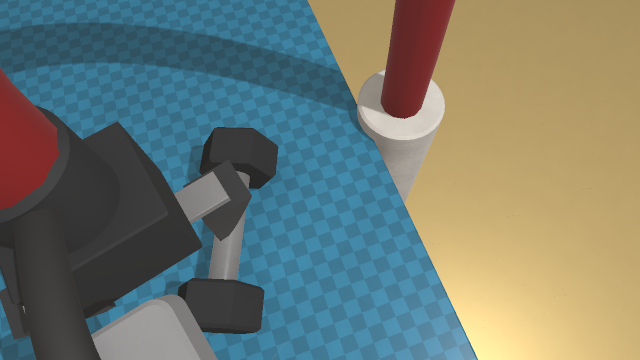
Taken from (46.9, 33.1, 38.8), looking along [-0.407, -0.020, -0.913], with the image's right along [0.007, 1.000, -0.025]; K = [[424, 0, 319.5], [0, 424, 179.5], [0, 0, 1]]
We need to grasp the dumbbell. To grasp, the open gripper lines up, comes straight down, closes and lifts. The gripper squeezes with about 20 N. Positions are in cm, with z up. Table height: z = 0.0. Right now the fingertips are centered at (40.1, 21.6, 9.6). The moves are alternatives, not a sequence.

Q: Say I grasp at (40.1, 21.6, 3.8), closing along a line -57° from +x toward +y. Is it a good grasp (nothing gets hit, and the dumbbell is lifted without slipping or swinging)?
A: No.

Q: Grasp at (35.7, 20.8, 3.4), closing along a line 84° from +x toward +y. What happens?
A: A finger hits the dumbbell on the way in.

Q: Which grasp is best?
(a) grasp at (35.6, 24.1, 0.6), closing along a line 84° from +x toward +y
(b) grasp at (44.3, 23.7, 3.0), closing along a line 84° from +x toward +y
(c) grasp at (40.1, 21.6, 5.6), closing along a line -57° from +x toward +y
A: (a)
